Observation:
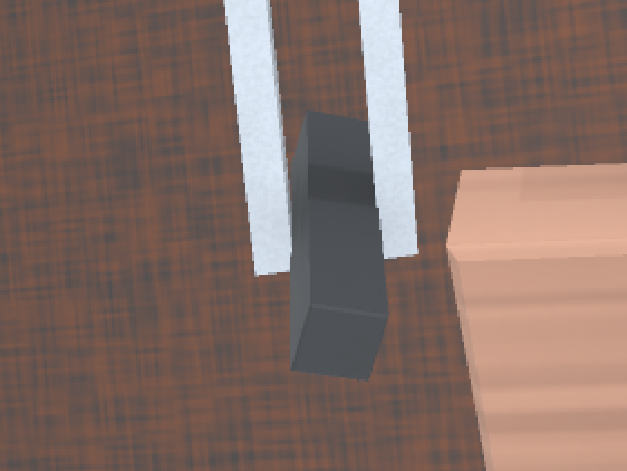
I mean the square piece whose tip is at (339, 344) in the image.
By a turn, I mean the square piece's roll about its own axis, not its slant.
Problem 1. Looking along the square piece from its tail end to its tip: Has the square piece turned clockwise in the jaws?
no
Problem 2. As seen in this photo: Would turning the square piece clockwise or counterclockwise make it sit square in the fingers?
counterclockwise
